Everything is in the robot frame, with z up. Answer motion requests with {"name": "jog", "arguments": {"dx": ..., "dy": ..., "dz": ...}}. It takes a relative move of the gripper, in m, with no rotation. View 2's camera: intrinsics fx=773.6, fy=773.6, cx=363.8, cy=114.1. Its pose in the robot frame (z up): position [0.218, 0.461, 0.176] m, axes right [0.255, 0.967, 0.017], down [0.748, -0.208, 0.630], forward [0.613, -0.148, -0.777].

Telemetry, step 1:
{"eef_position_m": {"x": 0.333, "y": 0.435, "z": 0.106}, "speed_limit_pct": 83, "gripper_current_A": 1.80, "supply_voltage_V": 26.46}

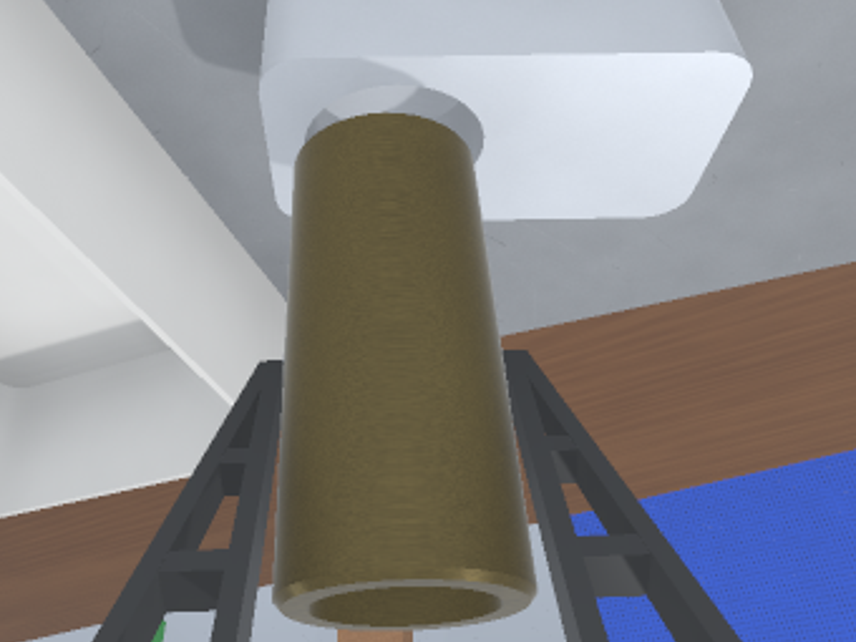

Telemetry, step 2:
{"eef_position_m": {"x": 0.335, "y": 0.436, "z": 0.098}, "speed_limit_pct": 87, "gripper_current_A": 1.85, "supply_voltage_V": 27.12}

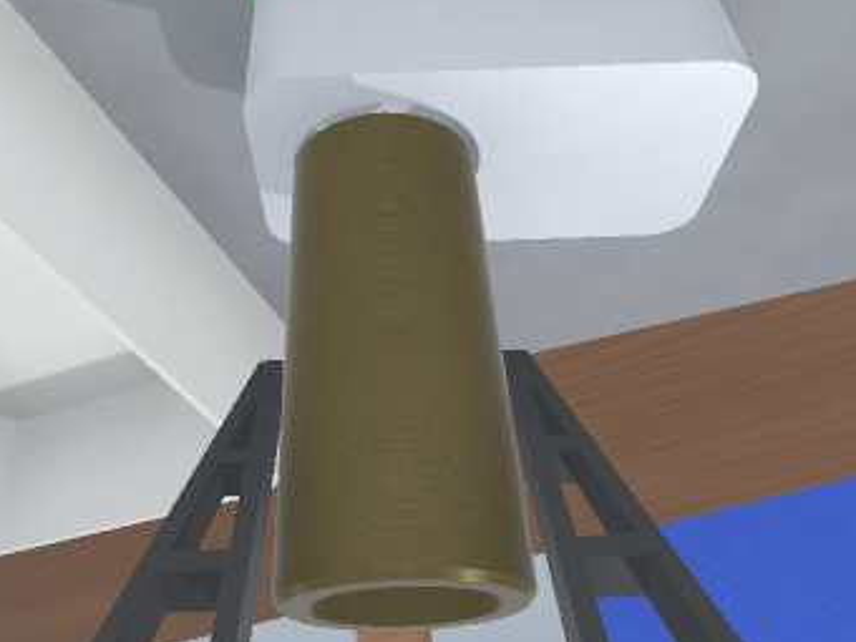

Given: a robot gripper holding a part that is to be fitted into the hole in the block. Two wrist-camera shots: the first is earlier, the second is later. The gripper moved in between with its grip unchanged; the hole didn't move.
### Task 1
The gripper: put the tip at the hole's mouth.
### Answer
{"name": "jog", "arguments": {"dx": 0.002, "dy": 0.000, "dz": -0.005}}
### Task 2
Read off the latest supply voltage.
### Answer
27.12 V
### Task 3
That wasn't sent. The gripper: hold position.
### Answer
{"name": "jog", "arguments": {"dx": 0.000, "dy": 0.000, "dz": 0.000}}
